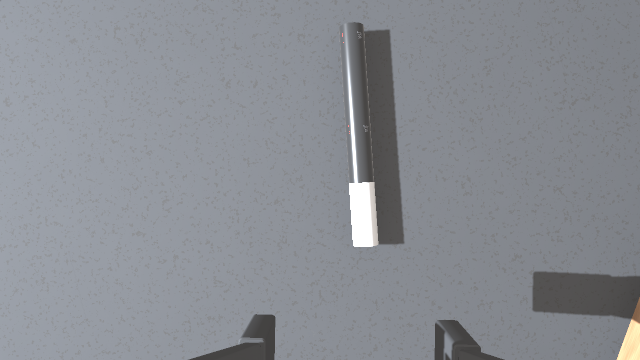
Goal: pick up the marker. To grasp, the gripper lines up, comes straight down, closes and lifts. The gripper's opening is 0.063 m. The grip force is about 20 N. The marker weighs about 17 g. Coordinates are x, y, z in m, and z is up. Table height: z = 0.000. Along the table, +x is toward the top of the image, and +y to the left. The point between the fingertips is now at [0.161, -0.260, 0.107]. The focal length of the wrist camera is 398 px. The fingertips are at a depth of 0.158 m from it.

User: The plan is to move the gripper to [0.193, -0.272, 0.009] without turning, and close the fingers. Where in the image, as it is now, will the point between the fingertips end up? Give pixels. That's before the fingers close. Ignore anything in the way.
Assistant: [365, 233]

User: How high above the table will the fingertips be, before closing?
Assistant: 0.009 m

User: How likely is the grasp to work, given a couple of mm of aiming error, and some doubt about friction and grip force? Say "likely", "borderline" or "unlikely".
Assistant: borderline

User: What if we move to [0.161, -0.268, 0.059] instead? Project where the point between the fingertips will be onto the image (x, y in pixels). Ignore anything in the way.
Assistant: [365, 308]
